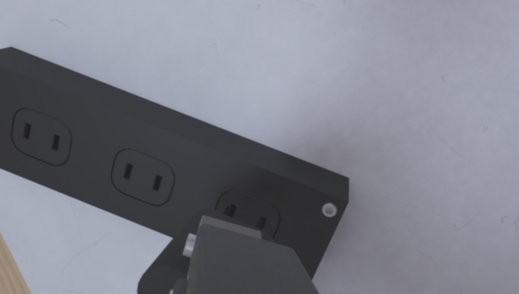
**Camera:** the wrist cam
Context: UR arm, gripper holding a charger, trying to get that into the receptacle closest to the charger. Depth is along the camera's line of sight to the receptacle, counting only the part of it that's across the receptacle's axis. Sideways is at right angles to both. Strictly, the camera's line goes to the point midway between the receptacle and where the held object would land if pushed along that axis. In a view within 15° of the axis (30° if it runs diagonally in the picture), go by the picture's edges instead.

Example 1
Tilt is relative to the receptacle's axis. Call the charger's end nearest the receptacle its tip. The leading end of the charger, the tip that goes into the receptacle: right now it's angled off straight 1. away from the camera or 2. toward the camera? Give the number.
1
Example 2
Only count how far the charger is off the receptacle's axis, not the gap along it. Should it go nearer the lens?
No
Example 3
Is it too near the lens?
Yes
